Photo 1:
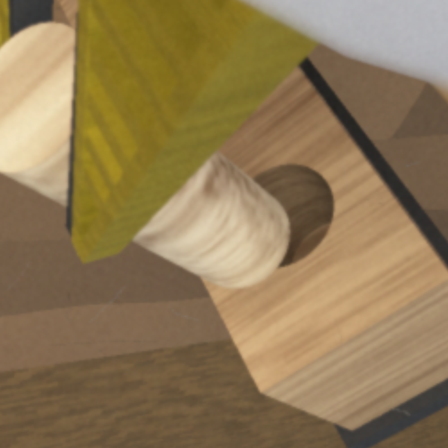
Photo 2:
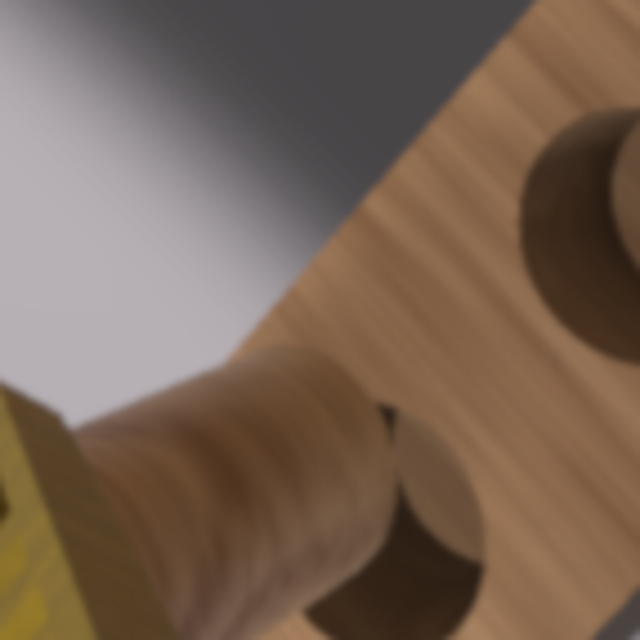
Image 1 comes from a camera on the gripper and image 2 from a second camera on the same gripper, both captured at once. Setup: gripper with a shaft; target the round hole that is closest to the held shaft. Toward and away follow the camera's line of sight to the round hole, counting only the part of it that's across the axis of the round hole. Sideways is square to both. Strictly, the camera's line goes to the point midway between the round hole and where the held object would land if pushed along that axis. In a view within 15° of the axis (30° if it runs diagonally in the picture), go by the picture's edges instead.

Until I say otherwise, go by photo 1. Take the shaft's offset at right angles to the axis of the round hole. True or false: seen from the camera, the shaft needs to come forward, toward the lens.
True
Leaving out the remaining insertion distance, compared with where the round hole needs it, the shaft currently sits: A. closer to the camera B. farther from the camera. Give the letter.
B
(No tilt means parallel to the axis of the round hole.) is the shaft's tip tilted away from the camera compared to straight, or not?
yes
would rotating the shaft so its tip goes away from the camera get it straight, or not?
no
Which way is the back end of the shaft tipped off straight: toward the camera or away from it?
The back end is tipped toward the camera.
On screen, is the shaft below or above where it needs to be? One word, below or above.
below
